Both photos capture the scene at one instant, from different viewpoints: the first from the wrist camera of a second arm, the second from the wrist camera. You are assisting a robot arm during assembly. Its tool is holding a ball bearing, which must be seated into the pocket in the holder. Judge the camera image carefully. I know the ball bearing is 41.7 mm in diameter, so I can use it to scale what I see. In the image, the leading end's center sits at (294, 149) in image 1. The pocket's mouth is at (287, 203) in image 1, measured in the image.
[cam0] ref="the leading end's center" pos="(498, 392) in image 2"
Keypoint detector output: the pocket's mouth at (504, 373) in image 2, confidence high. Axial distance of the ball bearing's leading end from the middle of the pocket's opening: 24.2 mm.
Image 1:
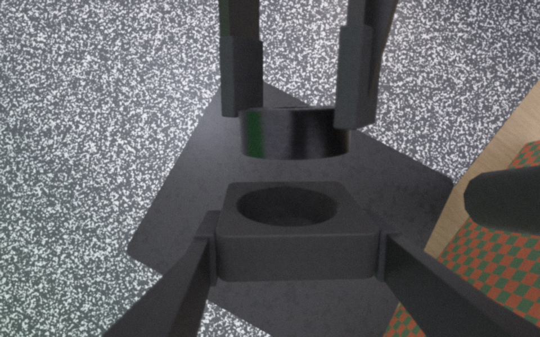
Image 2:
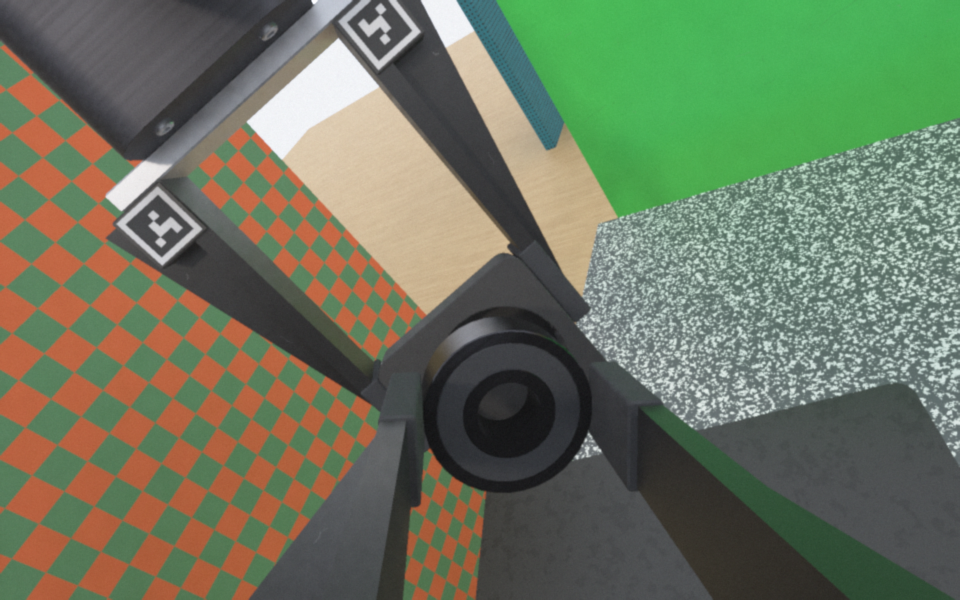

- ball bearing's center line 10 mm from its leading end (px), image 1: (294, 123)
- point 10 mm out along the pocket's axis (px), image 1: (287, 180)
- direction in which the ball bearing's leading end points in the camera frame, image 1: [0.03, 0.97, 0.23]
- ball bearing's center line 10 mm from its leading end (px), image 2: (505, 405)
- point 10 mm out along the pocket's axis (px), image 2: (508, 383)
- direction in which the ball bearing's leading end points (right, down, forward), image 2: [-0.14, -0.18, 0.97]
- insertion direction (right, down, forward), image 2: [-0.08, -0.16, 0.98]
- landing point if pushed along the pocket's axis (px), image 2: (490, 367)
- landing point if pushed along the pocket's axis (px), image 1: (292, 207)

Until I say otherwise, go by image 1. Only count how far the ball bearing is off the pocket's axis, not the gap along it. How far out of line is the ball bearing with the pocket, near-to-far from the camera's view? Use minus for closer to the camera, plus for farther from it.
-4.1 mm

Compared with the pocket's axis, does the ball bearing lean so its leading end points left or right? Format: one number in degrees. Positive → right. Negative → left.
2

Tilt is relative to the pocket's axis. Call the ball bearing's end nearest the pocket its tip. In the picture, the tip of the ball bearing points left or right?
right

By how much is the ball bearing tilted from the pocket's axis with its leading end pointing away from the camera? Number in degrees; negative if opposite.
-3

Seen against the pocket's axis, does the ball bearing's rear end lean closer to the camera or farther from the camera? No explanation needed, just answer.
farther

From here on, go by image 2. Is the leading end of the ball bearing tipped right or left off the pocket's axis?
left
